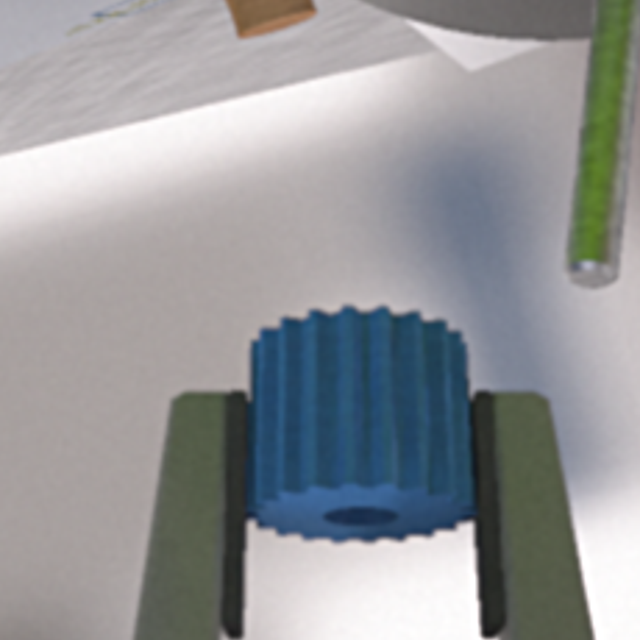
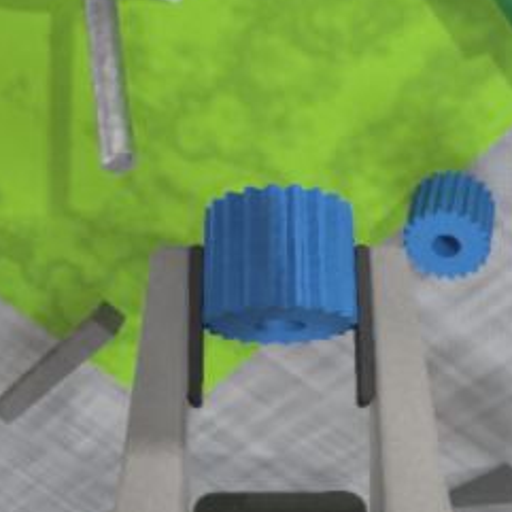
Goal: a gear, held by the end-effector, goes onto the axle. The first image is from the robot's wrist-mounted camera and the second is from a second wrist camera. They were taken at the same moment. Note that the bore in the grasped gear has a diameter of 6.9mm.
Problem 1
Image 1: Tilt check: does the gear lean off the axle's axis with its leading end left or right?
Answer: left
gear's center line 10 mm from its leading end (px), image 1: (359, 449)
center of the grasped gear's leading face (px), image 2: (278, 214)
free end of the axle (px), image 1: (590, 279)

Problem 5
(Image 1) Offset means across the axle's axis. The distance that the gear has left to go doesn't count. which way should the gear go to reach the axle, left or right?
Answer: right

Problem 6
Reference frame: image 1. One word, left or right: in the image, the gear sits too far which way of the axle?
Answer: left
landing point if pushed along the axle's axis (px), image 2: (263, 143)
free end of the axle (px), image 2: (119, 166)
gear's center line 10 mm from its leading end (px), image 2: (279, 281)

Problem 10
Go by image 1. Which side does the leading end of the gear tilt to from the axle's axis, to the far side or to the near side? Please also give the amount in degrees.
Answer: far side, 1°
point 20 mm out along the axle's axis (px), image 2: (136, 295)
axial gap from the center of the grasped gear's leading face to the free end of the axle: 11.4 mm
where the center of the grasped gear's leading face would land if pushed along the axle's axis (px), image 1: (377, 243)

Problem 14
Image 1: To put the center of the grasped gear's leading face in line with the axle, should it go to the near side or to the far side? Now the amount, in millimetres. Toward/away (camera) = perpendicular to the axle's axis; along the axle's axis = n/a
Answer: far side, 1.5 mm

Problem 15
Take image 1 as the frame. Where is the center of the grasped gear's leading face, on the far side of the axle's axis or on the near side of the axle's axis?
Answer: near side
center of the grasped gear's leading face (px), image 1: (358, 349)
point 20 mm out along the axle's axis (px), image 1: (569, 474)

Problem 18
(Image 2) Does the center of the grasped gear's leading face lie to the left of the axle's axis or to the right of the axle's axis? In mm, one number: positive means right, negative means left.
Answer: 21.2

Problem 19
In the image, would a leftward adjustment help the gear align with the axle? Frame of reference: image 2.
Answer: Yes

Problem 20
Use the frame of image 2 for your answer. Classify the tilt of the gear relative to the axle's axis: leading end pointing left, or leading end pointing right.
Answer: right

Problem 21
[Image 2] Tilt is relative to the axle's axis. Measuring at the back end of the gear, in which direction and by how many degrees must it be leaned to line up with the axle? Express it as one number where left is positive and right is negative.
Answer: -10°
